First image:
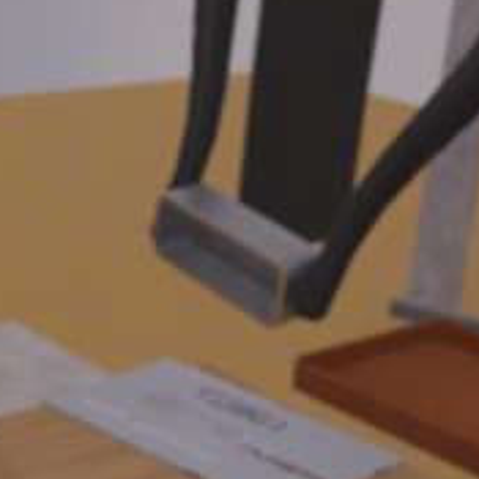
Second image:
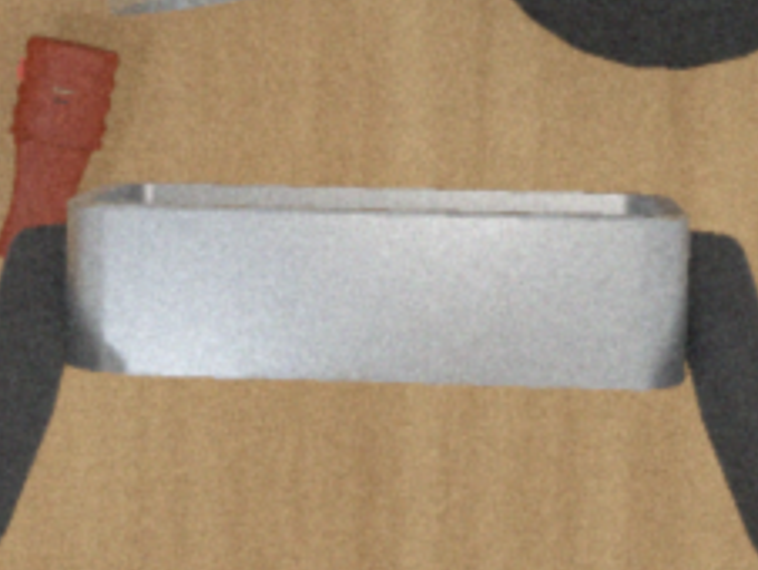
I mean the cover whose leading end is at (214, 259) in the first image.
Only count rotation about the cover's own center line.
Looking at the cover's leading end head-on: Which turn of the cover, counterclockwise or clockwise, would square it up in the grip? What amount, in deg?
Counterclockwise, 4.7 degrees

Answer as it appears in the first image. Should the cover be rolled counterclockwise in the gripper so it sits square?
Yes

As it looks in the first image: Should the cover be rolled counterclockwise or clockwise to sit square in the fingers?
Counterclockwise
